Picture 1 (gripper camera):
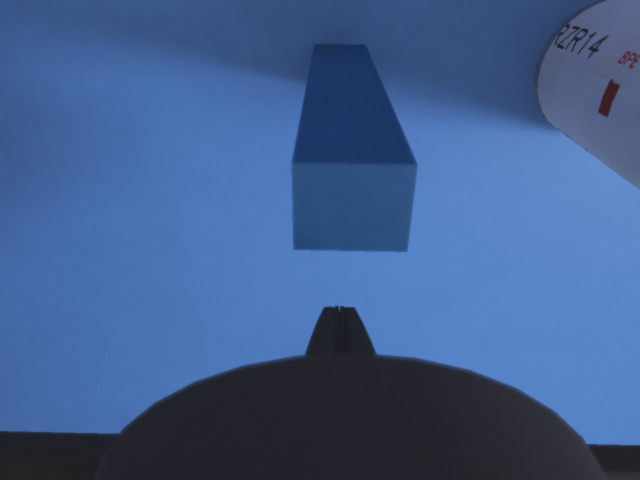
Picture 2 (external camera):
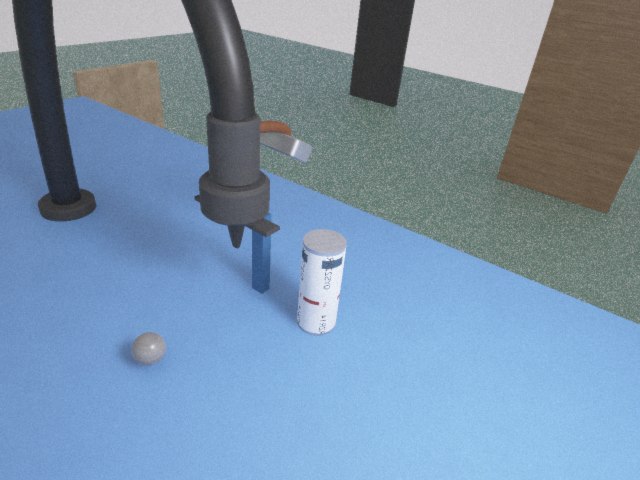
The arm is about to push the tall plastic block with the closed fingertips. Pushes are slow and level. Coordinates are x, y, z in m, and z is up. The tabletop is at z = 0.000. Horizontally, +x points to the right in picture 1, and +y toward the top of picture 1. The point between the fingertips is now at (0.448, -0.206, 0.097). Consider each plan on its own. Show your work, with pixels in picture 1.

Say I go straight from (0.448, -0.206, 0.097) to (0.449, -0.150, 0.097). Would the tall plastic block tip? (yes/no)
Center of mass: (343, 108)
Path: (339, 312) to (346, 110)
The push is 0.097 m up, and the edge of the base is 0.008 m past the center of mass.
Tipping takes table friction over about 0.1, and most tables have more.
Answer: yes

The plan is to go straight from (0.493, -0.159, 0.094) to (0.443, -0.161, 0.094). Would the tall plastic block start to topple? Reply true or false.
Center of mass: (343, 108)
Path: (539, 147) to (321, 155)
The push is 0.094 m up, and the edge of the base is 0.010 m past the center of mass.
Tipping takes table friction over about 0.1, and most tables have more.
Answer: true
